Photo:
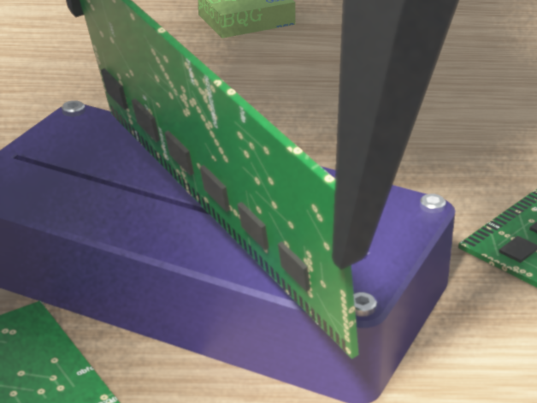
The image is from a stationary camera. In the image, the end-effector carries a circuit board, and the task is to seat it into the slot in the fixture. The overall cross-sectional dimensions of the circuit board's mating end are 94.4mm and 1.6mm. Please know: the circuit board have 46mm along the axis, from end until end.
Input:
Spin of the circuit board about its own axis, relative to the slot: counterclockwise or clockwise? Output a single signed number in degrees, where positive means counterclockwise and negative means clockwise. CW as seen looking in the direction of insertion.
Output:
-29

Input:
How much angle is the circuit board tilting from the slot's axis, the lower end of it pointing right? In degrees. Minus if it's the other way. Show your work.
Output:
Lower end at [221, 221]
30 mm back along its center line: [201, 118]
If it were straight, that would be at [217, 99]
The difference has a component of 17.9 px left
At about 5.03 px/mm, that's 17.9 / 5.03 = 3.6 mm
Its top leans asin(3.6 / 30) = 7° that way, so its lower end points right
Answer: +7

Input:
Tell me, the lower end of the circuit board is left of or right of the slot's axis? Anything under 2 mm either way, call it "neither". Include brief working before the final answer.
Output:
Lower end at [221, 221], slot at [180, 202]
Gap along the axis ≈ 8.3 mm
Pushed straight in, it lands at [222, 252]
Its miss has a component of 39.7 px right
Scale that way ≈ 4.42 px/mm
Offset = 39.7 / 4.42 = 9.0 mm
Answer: Right

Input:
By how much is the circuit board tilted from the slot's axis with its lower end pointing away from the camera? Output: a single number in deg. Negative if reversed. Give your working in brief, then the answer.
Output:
If it were straight, the circuit board would be seen about 56° from end-on
It's seen about 44° from end-on
Its top leans 56 - 44 = 12° towards the camera, so its lower end points away from the camera
Answer: +12

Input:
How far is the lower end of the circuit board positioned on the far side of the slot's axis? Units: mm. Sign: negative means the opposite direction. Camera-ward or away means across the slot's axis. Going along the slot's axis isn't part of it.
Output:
-20.9

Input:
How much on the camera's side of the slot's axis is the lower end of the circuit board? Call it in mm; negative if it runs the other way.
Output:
+20.9

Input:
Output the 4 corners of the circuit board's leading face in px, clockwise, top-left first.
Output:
[115, 119], [121, 116], [351, 347], [344, 351]

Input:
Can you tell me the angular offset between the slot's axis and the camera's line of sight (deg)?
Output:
57

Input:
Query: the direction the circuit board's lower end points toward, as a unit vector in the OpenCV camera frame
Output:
[0.06, 0.69, 0.72]
